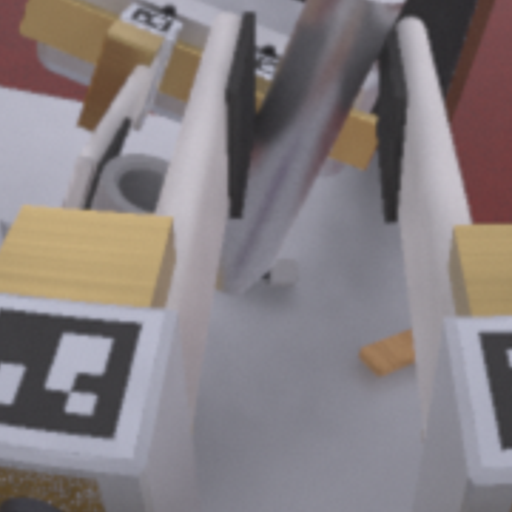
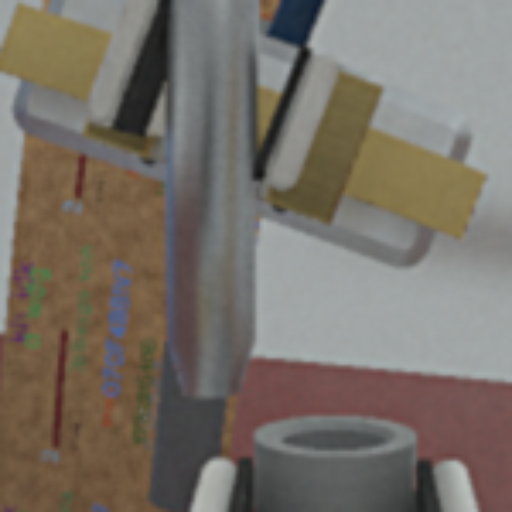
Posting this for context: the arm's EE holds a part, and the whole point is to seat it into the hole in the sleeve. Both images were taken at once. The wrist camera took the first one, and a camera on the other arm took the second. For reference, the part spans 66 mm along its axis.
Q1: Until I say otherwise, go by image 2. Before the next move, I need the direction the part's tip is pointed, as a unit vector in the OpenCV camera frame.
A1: [-0.02, 0.98, 0.20]
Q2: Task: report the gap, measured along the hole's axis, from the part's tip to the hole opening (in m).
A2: 0.0014
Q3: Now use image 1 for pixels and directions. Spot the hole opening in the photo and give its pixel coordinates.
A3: (152, 187)
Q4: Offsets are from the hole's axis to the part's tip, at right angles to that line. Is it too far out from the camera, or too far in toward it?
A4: Too far in toward the camera, 19.1 mm.
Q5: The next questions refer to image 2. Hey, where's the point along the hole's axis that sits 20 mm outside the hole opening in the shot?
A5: (336, 286)
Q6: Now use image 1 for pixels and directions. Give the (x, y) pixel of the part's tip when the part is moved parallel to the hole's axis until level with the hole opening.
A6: (224, 282)
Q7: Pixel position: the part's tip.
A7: (226, 277)
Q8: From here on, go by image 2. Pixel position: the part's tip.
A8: (211, 392)
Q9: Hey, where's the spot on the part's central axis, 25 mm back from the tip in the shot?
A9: (210, 230)
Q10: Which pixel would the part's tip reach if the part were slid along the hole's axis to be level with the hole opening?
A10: (211, 401)
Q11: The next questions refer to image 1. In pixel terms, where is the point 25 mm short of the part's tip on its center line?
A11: (271, 181)
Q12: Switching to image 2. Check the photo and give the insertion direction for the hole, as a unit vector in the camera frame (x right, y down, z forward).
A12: [-0.02, 0.97, 0.22]
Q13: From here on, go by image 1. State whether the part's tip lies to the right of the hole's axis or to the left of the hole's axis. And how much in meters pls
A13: 0.0201 m right
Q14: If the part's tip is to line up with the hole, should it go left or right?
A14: Left
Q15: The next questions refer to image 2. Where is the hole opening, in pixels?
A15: (335, 434)
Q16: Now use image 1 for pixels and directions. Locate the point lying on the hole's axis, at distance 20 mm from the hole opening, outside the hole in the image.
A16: (181, 111)
